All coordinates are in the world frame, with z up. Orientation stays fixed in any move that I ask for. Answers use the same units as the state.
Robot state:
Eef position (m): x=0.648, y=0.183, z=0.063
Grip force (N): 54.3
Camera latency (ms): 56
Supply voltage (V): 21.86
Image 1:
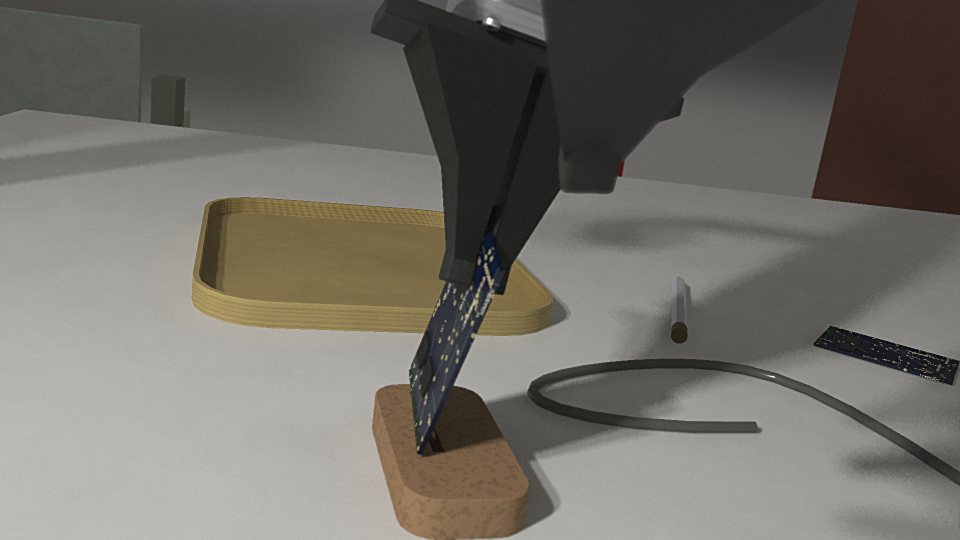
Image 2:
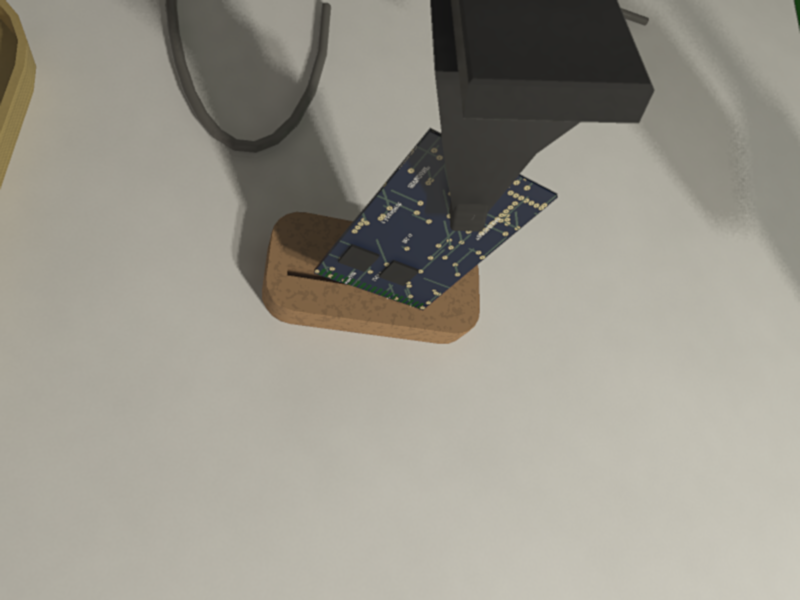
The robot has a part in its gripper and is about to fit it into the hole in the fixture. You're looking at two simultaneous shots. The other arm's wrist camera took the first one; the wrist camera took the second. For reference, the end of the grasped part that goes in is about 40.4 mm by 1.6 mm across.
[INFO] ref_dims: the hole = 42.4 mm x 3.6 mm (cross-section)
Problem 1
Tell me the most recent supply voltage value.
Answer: 21.86 V
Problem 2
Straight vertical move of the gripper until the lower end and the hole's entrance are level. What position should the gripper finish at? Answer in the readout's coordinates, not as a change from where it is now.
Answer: x=0.648, y=0.183, z=0.057
